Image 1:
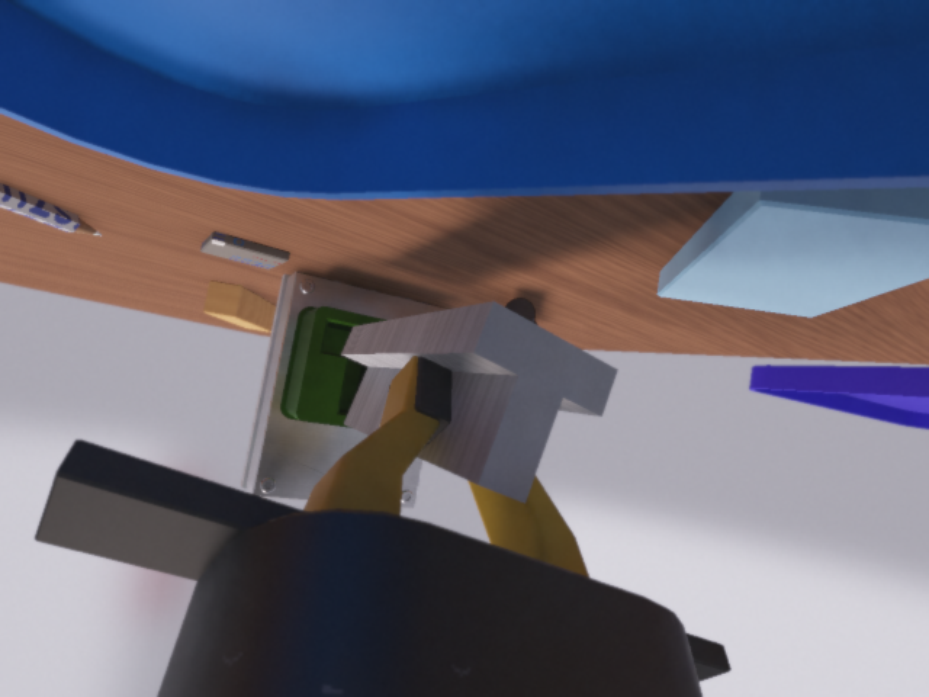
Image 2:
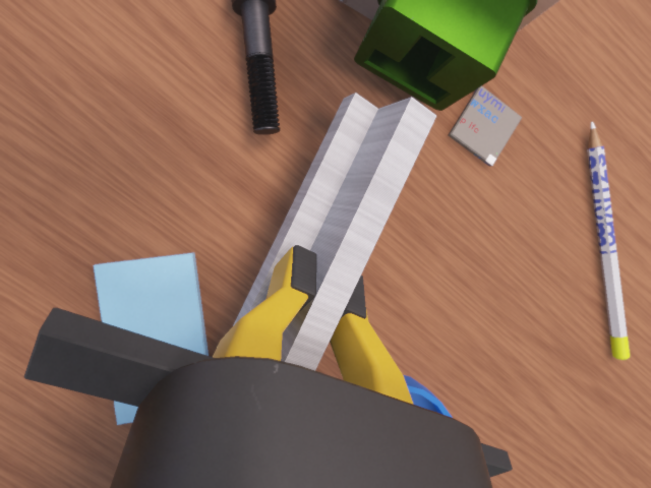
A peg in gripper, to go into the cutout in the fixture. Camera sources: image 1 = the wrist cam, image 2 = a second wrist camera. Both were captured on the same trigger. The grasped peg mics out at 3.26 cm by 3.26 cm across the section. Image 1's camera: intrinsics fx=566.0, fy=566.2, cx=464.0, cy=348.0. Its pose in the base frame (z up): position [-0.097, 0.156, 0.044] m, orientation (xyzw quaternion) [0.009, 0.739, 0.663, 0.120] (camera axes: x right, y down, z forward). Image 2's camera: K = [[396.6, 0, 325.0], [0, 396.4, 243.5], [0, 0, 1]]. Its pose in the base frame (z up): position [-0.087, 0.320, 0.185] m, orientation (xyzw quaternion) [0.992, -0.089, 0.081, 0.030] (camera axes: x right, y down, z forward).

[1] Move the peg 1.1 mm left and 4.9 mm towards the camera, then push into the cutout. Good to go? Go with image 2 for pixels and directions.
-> No. That move goes the wrong way. Turn the peg 13° counterclockwise, as seen from its tail end. Move the peg 1.1 mm left and 4.9 mm away from the camera. Then guide it straight in.
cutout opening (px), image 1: [362, 371]
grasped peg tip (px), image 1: [376, 387]
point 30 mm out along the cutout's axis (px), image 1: [386, 374]
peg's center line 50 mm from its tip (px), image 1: [428, 396]
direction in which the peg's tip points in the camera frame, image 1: [-0.43, 0.01, 0.90]
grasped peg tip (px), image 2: [397, 114]
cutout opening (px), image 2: [417, 67]
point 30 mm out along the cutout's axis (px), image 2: [383, 137]
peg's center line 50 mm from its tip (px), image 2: [338, 237]
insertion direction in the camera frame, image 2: [0.43, -0.90, 0.03]
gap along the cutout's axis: 21.6 mm
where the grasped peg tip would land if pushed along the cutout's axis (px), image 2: [422, 61]
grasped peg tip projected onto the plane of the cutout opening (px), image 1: [360, 384]
